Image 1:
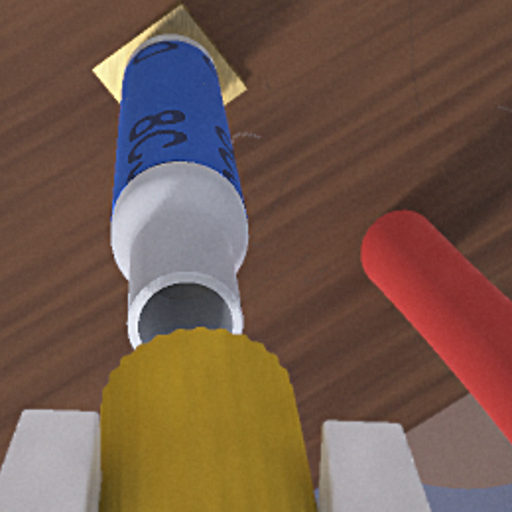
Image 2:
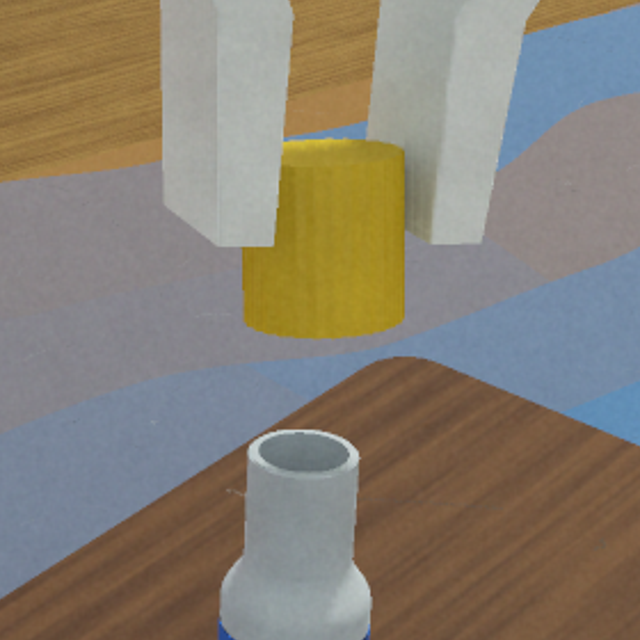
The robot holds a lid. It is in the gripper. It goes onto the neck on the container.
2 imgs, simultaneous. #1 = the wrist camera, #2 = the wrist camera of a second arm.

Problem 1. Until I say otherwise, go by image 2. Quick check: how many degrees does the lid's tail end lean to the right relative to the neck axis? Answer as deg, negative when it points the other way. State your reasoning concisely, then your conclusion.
Leading end at [323, 317]
10 mm back along its center line: [322, 229]
If it were straight, that would be at [328, 232]
The difference has a component of 6.4 px to the left
At about 9.2 px/mm, that's 6.4 / 9.2 = 0.7 mm
Its tail end leans asin(0.7 / 10) = 4° that way, so its leading end points to the right
So: -4
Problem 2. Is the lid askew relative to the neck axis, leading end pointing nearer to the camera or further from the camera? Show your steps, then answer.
If it were straight, the lid would be seen about 68° from end-on
It's seen about 75° from end-on
Its tail end leans 75 - 68 = 7° further from the camera, so its leading end points nearer to the camera
So: Nearer
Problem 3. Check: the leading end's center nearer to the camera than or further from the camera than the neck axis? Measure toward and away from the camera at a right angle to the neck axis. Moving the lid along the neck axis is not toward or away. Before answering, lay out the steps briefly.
Image 2: leading end at [323, 317], neck at [303, 452]
Image 1: leading end at [197, 405], neck at [185, 325]
Let g be the gap along the axis, d the offset away from image 2's camera, and s the offset to the right in image 2
s ≈ 1.4 mm
In image 2 it looks 15.0 mm out along the axis: 0.9 g + 0.44 d = 15.0
In image 1 it looks 6.8 mm out along the axis: 0.56 g + 0.74 d - 0.37 s = 6.8
Solving: g = 18.8 mm, d = -4.3 mm
So: Nearer
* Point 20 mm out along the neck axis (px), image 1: [193, 458]
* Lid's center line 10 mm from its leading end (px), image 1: [205, 503]
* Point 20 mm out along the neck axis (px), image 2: [312, 293]
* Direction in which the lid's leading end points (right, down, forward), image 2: [0.04, 0.95, 0.30]
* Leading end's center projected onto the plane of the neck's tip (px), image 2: [314, 469]
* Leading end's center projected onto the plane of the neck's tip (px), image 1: [189, 288]
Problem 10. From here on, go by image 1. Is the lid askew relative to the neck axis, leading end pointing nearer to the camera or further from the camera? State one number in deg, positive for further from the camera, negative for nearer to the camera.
-8
